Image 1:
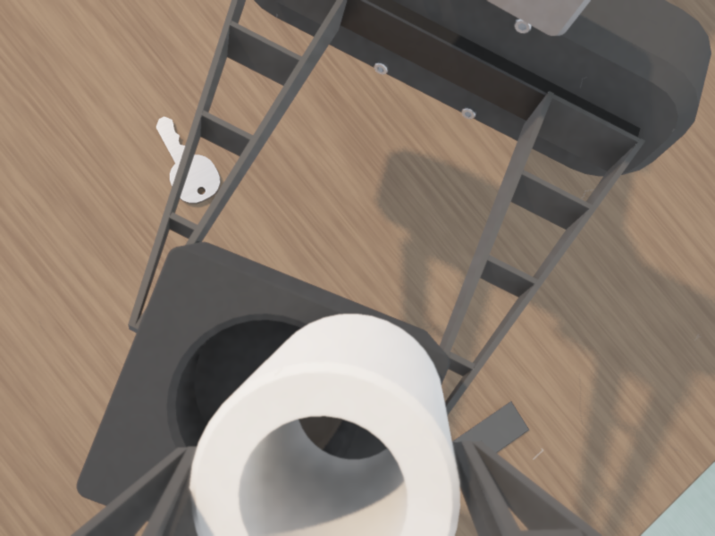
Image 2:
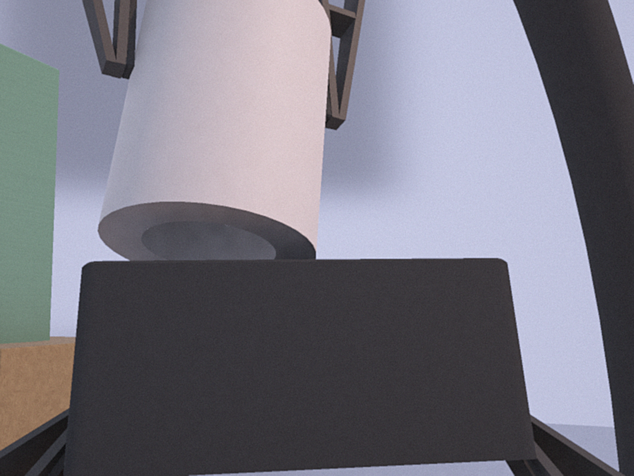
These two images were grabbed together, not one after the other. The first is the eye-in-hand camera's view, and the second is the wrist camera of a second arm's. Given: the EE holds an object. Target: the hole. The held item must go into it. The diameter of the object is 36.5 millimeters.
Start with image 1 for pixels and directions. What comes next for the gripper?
Tilt the object's rear end 6.6 degrees to the right, pivoting on its leading end. Move the object 18 mm to the left and 5 mm away from the viewer. Then guide it straight in.

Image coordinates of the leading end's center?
[351, 404]

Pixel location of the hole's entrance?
[263, 408]

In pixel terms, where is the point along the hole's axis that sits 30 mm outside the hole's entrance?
[246, 457]

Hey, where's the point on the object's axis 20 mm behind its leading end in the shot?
[342, 435]

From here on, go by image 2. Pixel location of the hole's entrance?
[300, 299]

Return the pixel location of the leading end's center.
[209, 248]

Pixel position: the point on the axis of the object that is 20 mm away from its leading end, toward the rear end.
[223, 146]

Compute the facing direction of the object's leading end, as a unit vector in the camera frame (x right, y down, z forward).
[-0.06, 0.92, -0.38]

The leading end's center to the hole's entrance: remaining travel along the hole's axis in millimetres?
7 mm

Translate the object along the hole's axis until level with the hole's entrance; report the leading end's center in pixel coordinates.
[208, 287]

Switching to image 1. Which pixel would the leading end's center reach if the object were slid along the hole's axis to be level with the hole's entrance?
[350, 395]
